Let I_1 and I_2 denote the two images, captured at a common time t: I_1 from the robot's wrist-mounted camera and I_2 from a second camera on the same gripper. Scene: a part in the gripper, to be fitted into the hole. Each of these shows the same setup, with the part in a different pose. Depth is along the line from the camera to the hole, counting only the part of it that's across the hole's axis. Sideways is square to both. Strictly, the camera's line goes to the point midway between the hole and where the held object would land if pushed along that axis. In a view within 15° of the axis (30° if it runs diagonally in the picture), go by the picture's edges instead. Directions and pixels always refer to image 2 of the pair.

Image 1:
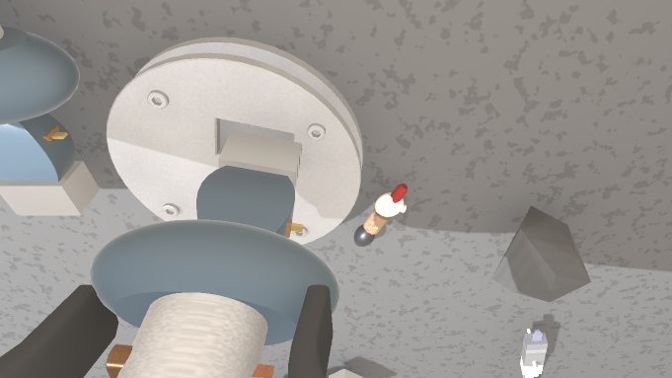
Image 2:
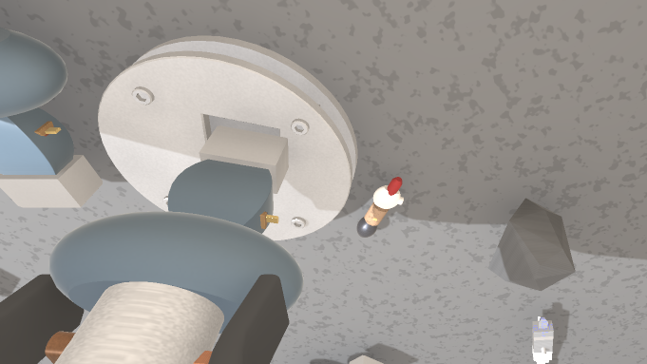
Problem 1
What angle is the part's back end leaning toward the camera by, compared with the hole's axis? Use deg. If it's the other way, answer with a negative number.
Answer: -1.1

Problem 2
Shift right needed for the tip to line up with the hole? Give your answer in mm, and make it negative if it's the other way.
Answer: -4.2

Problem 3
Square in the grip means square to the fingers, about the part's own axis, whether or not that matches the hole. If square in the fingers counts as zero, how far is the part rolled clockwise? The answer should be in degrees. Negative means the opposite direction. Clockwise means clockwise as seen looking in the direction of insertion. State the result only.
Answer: 14.1

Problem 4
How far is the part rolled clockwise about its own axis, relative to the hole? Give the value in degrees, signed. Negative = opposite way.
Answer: -0.4

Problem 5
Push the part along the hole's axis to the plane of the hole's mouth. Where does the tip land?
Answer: [255, 145]

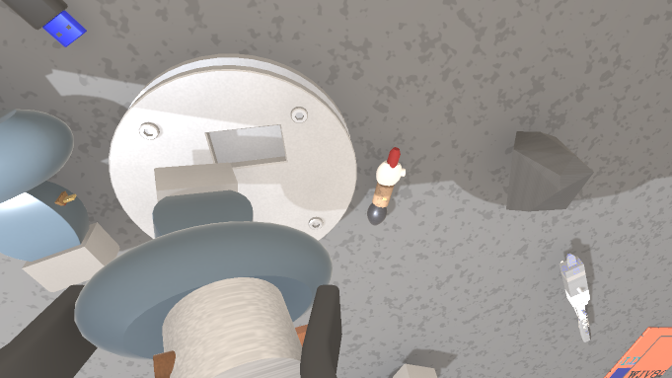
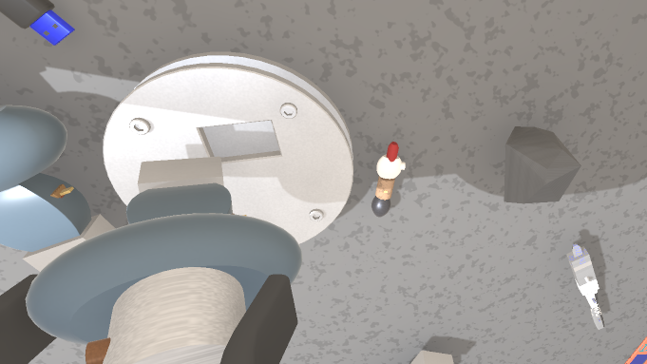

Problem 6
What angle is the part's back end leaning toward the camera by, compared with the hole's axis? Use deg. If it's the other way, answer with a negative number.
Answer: 8.9

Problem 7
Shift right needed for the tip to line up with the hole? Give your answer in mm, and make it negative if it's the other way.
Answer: 11.0

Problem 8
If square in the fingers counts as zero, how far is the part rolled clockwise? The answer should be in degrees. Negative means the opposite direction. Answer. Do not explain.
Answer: 11.3

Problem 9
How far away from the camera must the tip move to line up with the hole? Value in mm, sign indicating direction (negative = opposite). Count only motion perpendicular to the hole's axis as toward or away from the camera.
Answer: -13.4

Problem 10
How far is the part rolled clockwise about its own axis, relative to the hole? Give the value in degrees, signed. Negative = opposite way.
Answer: 12.1

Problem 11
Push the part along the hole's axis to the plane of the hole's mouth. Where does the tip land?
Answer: [193, 160]

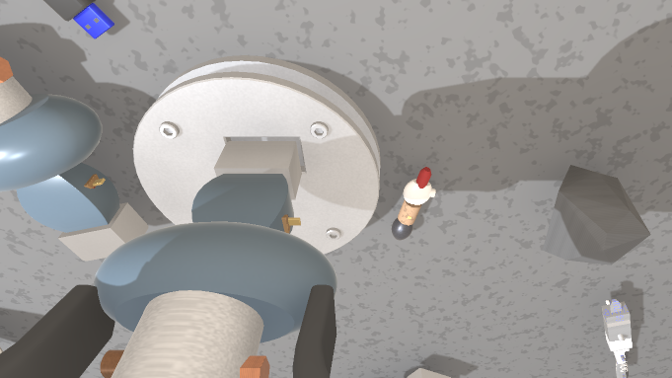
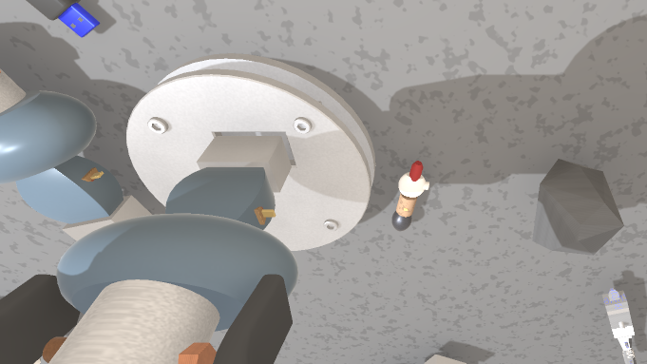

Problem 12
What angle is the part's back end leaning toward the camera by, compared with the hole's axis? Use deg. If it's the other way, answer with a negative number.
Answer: 0.0

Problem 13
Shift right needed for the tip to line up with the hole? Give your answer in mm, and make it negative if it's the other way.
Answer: 0.0

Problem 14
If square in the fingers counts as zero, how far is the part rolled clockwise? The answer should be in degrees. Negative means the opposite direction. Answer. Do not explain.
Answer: 0.0

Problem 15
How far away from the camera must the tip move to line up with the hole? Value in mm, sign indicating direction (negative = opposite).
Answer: 0.0

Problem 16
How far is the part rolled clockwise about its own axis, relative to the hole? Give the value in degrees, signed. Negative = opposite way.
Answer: 0.0

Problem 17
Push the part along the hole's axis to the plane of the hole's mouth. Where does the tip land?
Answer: [255, 150]

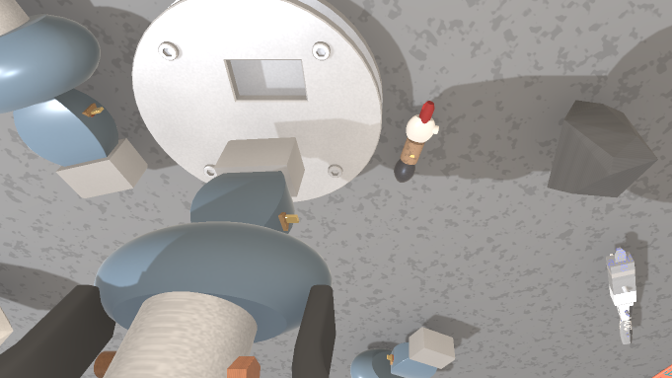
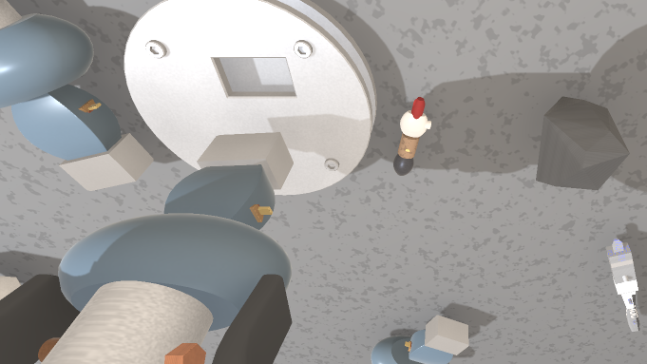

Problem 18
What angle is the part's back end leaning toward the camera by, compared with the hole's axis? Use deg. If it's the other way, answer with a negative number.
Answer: -2.3

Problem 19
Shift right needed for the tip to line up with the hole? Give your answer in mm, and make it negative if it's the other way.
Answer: -11.7

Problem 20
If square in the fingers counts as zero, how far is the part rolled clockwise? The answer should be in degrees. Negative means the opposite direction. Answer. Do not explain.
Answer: -4.7

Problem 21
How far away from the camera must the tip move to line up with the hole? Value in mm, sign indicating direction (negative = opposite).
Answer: -13.6

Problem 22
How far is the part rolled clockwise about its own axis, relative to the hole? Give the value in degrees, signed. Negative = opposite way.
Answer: -4.7

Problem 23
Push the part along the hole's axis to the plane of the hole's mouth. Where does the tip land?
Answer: [271, 124]
